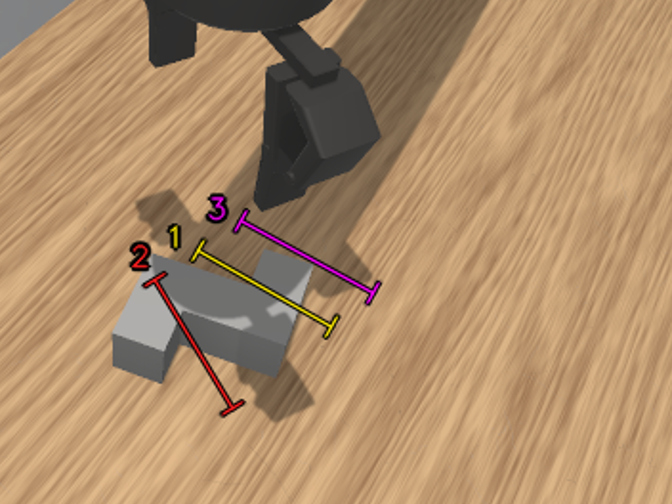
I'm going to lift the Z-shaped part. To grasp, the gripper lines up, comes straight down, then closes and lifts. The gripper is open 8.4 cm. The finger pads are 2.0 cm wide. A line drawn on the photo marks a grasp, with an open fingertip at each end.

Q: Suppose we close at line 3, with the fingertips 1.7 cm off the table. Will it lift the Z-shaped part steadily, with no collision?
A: No
